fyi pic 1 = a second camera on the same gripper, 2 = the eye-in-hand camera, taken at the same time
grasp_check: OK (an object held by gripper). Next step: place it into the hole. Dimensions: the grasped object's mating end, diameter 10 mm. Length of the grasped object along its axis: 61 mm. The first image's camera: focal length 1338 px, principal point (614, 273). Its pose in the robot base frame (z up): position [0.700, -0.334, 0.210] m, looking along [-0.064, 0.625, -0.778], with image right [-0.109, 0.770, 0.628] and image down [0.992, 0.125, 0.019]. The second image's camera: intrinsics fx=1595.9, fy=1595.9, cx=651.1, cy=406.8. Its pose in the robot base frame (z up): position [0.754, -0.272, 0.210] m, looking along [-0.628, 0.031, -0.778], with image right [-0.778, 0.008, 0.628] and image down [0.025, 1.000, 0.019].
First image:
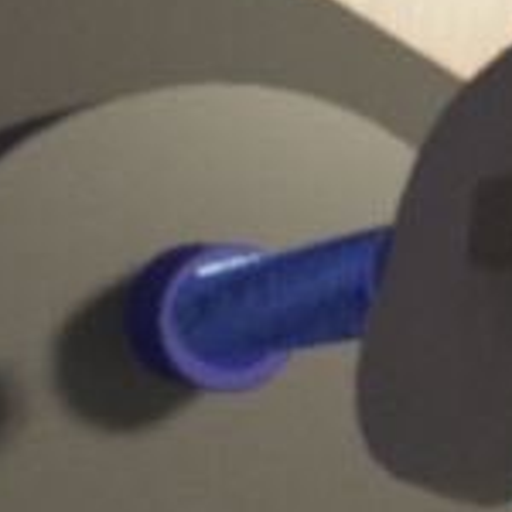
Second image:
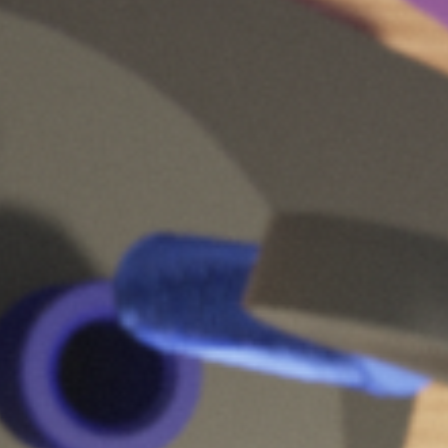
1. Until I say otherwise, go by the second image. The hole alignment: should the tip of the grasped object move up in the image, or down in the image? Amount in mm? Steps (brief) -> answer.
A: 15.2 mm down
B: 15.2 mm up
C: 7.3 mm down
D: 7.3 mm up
Leading end at (161, 288), hole at (115, 371)
Gap along the axis ≈ 11.3 mm
Pushed straight in, it lands at (113, 292)
Its miss has a component of 78.8 px up in the image
Scale that way ≈ 10.81 px/mm
Offset = 78.8 / 10.81 = 7.3 mm
Final answer: C
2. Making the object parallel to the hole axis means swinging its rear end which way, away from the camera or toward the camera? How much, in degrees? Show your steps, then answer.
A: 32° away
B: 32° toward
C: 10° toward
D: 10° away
If it were straight, the object would be seen about 22° from end-on
It's seen about 32° from end-on
Its rear end leans 32 - 22 = 10° away from the camera, so its leading end points toward the camera
Final answer: C
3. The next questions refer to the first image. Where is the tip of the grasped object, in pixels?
(211, 316)
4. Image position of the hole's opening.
(233, 318)
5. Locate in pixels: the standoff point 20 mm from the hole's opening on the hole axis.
(312, 327)
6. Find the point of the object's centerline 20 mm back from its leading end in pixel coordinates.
(323, 293)
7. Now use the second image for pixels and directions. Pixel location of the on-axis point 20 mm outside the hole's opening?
(203, 371)
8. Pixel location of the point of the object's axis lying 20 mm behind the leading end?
(298, 311)
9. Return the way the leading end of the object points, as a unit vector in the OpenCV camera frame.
[-0.74, -0.14, 0.65]
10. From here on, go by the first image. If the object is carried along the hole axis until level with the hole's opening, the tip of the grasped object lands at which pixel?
(171, 311)
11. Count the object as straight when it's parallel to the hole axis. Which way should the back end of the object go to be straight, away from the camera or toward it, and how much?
Toward the camera, 7 degrees.
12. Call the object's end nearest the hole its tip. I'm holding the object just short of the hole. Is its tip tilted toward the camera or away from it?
Toward the camera.
